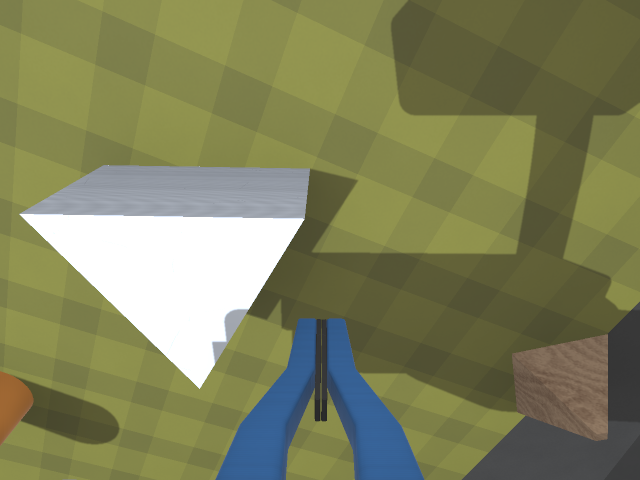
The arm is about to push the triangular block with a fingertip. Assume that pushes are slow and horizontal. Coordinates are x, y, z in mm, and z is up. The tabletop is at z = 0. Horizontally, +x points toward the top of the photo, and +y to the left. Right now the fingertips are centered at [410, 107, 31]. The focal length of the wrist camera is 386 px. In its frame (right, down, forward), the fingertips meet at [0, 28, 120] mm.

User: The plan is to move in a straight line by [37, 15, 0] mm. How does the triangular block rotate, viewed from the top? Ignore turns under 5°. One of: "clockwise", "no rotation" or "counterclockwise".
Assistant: counterclockwise
